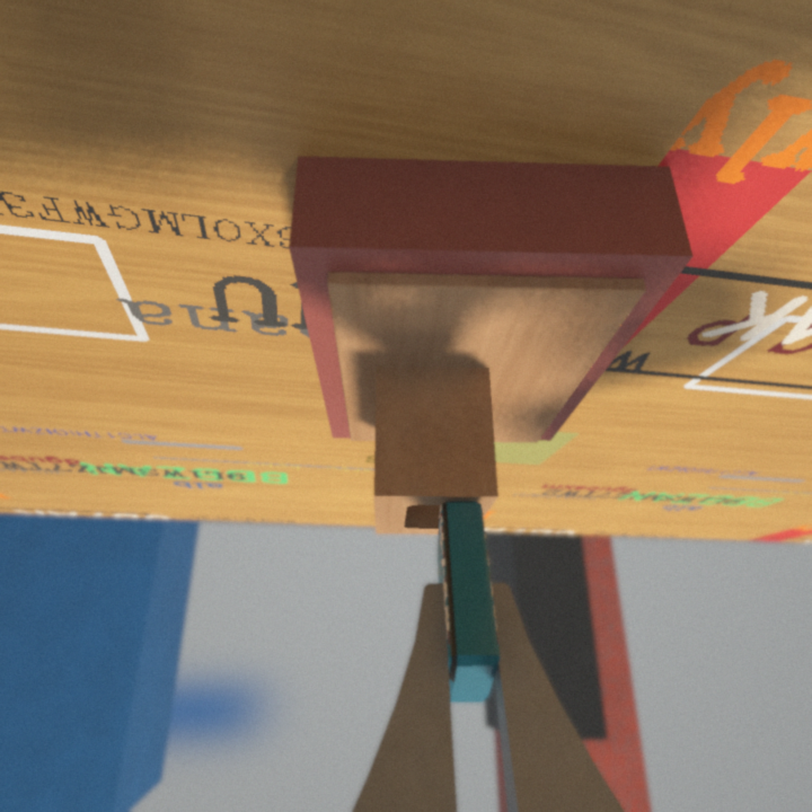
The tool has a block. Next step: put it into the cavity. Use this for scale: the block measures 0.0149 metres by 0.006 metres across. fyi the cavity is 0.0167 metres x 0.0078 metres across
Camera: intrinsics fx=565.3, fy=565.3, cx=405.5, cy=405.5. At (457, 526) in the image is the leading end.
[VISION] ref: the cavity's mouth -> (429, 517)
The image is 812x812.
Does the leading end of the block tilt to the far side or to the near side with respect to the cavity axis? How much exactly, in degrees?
Far side, 20°
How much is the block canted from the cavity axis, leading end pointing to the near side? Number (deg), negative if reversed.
-20
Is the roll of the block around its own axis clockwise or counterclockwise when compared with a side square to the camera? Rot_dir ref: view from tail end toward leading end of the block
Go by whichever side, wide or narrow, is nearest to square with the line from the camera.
Clockwise
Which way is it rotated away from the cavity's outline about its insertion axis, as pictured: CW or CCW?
CCW
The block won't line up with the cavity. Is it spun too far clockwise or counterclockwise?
It's spun 2° too far counterclockwise.
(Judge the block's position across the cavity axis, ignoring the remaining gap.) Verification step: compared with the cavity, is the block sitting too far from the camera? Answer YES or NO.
NO
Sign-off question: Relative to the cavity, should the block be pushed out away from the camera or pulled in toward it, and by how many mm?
Out away from the camera, 5 mm
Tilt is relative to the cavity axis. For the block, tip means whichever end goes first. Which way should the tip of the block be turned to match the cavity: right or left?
Right
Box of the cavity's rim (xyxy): [403, 504, 459, 528]
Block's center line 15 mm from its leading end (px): (465, 623)
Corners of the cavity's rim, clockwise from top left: (407, 504), (459, 505), (447, 528), (403, 528)
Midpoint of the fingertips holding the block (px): (465, 588)
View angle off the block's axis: 58°
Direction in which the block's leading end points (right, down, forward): [-0.01, -0.72, 0.70]
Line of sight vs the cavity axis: 77°
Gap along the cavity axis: 2 mm
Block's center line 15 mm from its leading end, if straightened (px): (462, 632)
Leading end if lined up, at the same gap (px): (429, 532)
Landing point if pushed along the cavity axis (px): (457, 510)
